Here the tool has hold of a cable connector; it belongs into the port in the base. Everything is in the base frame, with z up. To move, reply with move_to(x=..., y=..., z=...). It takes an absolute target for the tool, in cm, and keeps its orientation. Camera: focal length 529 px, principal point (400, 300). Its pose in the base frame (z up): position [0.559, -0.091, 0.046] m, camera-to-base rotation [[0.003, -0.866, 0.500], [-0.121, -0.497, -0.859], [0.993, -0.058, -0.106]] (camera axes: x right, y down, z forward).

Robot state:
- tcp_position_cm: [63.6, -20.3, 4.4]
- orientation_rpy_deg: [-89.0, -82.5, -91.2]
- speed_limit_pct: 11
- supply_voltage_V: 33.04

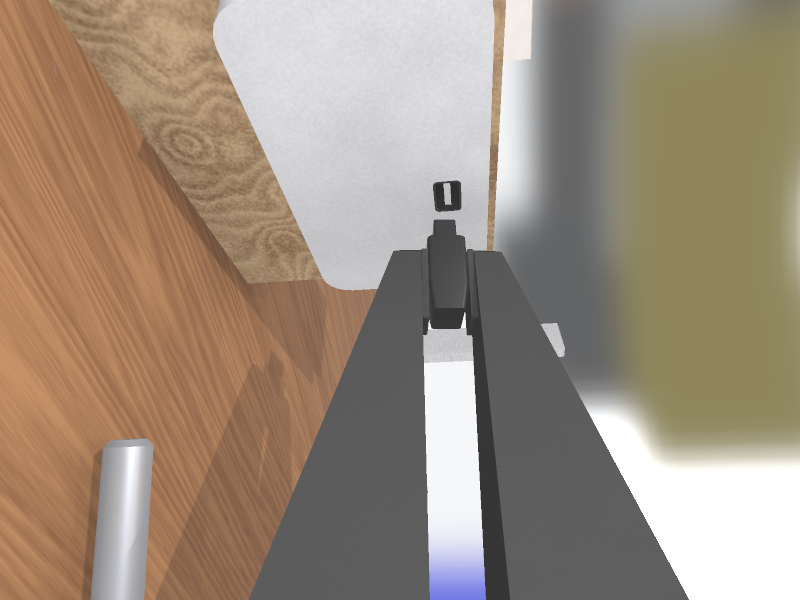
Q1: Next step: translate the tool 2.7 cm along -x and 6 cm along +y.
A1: move_to(x=60.9, y=-14.3, z=4.4)
